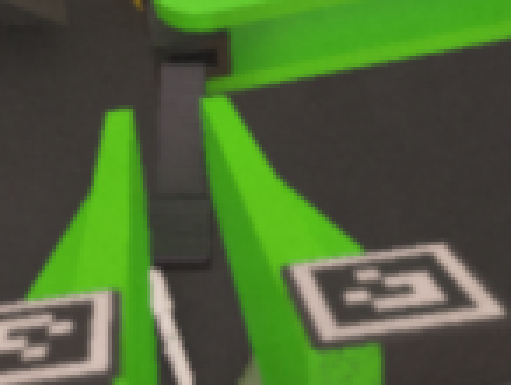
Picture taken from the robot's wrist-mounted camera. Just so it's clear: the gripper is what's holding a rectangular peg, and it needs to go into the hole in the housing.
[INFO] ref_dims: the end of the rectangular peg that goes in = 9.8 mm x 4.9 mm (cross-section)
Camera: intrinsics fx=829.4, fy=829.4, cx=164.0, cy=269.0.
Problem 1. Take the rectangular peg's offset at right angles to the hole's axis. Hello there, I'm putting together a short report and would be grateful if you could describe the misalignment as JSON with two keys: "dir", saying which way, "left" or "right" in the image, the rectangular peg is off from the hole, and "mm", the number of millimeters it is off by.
{"dir": "left", "mm": 2}

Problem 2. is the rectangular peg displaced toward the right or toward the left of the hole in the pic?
toward the left

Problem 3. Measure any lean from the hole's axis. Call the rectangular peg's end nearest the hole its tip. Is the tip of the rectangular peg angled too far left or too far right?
Too far right

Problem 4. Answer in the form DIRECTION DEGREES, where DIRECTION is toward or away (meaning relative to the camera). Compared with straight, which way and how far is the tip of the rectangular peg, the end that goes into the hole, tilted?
toward 18

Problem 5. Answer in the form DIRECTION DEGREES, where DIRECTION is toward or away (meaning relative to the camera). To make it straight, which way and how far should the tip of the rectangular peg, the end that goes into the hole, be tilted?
away 18
